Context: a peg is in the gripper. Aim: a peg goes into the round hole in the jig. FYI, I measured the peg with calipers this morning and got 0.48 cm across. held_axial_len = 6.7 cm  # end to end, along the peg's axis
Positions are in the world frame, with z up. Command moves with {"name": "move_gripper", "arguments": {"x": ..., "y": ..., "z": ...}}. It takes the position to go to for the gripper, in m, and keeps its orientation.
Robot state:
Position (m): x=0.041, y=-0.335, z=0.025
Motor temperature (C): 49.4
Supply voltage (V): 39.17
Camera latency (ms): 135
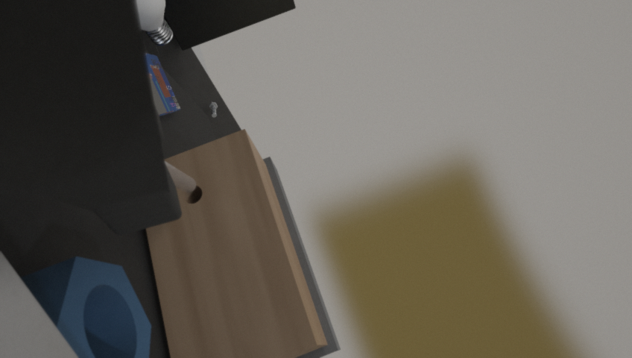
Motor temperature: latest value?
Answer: 49.4 C

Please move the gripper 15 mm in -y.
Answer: {"name": "move_gripper", "arguments": {"x": 0.041, "y": -0.350, "z": 0.025}}
